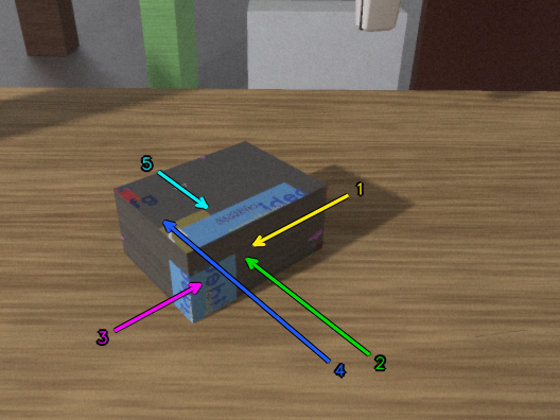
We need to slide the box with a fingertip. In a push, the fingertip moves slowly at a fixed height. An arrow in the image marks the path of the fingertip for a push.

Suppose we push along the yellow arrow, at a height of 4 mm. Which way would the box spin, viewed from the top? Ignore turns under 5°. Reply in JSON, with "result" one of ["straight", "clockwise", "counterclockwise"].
{"result": "clockwise"}
